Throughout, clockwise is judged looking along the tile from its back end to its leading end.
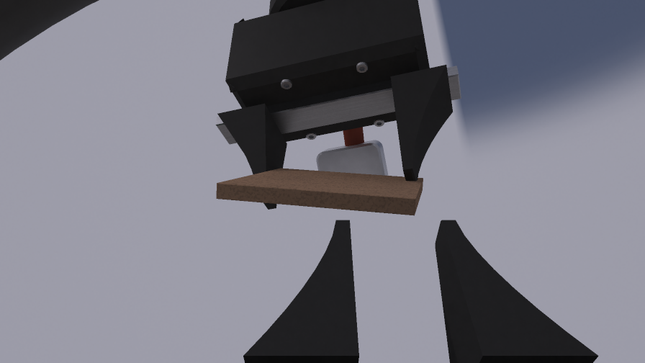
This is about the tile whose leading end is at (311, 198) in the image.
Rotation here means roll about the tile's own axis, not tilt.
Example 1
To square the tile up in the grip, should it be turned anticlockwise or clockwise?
clockwise
